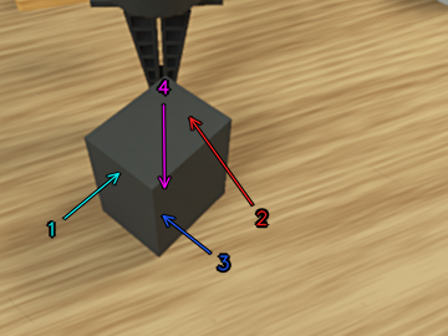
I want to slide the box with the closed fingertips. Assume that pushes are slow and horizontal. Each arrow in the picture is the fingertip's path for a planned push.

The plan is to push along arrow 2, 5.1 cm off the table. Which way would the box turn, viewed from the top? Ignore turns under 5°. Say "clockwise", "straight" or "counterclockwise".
counterclockwise
